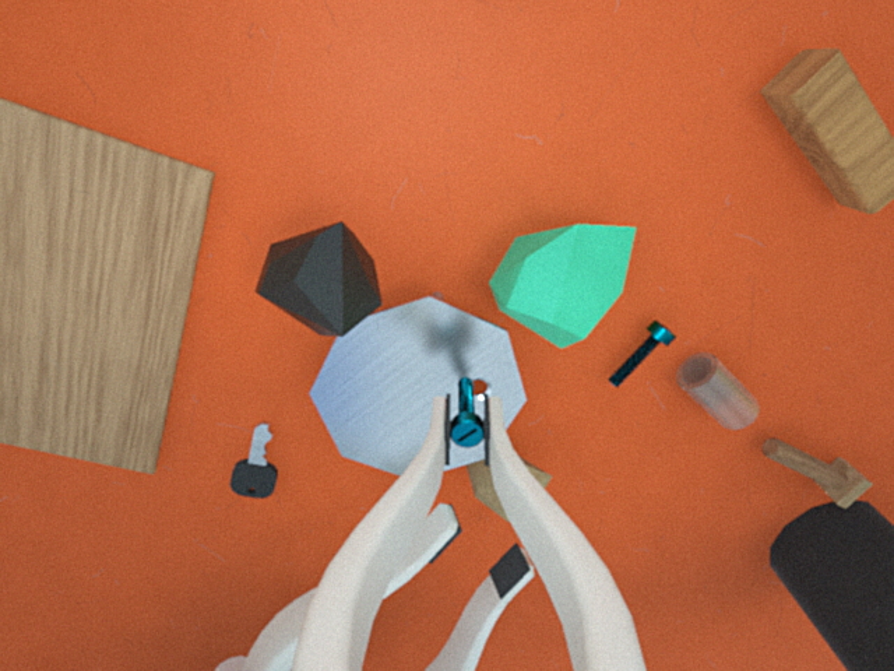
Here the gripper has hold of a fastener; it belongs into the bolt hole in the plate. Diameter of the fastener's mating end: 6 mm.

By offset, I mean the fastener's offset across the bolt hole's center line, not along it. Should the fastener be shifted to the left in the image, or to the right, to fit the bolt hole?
It should be shifted to the right.

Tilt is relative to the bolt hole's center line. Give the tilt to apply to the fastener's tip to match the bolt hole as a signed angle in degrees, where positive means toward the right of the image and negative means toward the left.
-6°

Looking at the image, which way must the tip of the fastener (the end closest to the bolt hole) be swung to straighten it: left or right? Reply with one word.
left

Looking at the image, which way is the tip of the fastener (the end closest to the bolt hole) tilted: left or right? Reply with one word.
right

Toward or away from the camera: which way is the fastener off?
Toward the camera
